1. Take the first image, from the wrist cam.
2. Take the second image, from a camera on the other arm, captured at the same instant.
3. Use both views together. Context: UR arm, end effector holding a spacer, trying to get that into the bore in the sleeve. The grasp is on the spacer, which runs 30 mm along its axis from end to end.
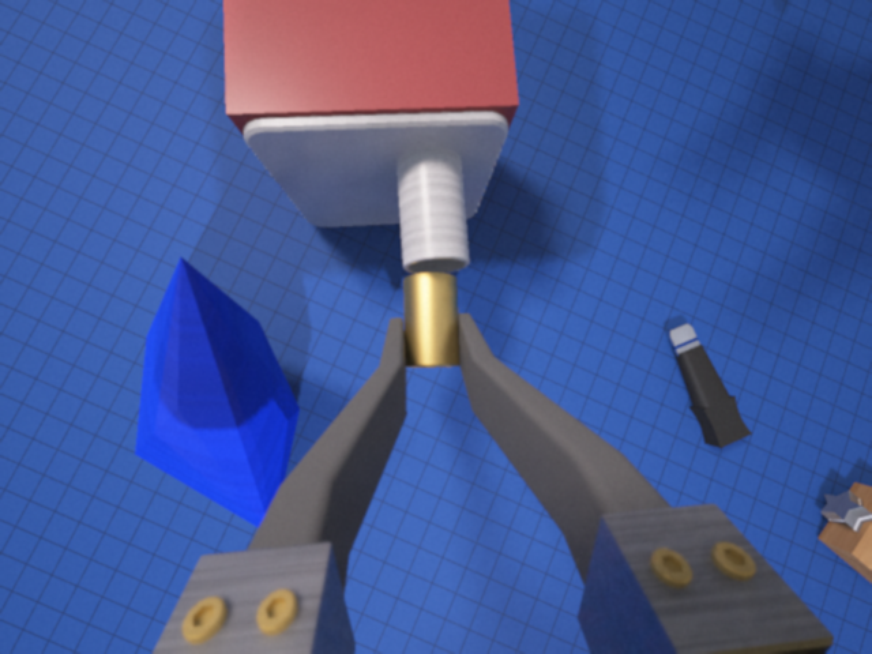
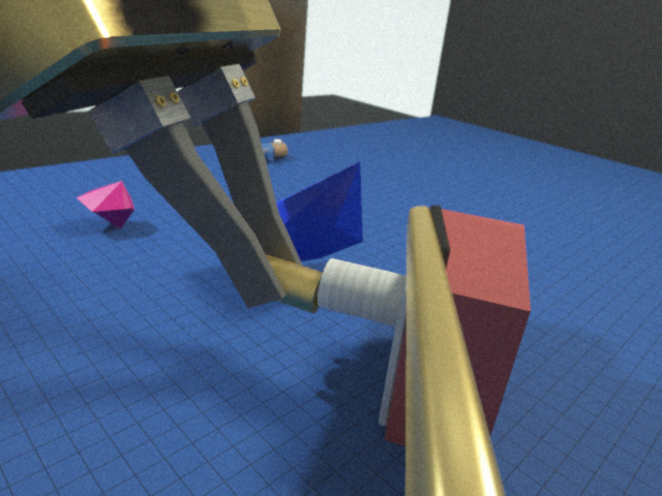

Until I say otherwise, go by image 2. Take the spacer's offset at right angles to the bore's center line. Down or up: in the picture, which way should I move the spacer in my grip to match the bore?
up
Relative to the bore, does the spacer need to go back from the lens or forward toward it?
Forward toward the lens, 6 mm.
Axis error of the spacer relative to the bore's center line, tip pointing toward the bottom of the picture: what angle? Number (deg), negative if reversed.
3.8
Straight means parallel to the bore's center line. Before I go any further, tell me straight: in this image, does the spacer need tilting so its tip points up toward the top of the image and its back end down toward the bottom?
Yes
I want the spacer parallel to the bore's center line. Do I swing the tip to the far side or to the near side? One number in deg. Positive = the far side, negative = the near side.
0.9
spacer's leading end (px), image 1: x=430, y=280
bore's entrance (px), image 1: x=436, y=266
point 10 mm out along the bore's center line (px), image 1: x=438, y=296
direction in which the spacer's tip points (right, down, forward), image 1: [-0.03, -0.99, 0.14]
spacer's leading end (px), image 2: x=319, y=293
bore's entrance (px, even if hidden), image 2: x=325, y=282
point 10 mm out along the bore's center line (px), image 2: x=304, y=277
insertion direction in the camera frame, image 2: [0.95, 0.21, -0.23]
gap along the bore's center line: 3 mm
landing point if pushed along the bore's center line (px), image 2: x=325, y=295
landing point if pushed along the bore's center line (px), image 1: x=429, y=272
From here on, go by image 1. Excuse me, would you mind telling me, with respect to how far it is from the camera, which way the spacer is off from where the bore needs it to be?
Too far from the camera
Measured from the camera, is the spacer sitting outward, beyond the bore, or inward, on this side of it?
Outward
